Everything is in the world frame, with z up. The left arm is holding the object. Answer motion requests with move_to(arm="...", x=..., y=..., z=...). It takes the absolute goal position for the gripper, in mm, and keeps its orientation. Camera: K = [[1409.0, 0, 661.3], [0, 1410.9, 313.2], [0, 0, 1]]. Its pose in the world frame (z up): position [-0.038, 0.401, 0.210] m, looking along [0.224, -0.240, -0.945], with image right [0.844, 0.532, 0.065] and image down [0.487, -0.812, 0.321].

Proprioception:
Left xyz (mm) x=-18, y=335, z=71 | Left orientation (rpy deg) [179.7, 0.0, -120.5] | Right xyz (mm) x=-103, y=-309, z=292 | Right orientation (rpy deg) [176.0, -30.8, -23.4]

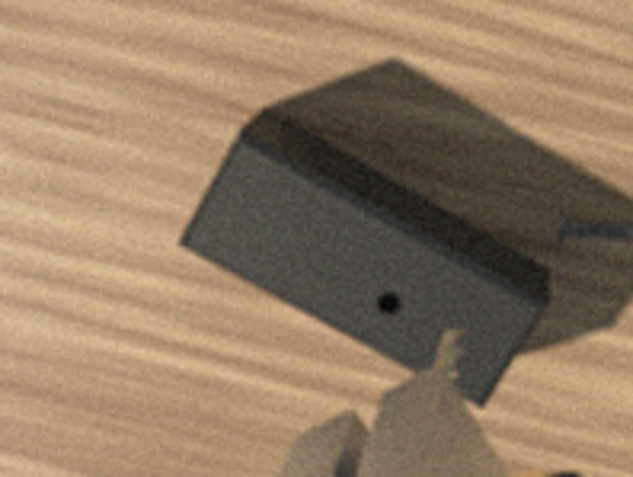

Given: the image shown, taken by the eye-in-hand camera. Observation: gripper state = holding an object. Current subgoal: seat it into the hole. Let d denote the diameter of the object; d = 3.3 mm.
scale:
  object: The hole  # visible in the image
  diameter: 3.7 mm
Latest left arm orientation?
[179.7, 0.0, -120.5]
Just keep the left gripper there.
move_to(arm="left", x=-18, y=335, z=71)
